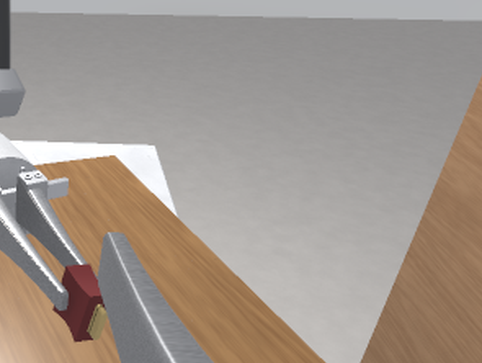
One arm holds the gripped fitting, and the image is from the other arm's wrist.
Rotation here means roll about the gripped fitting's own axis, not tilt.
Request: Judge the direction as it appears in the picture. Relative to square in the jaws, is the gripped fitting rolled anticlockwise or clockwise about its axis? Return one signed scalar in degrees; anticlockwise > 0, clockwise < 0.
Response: -11
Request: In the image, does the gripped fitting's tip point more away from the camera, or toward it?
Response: toward
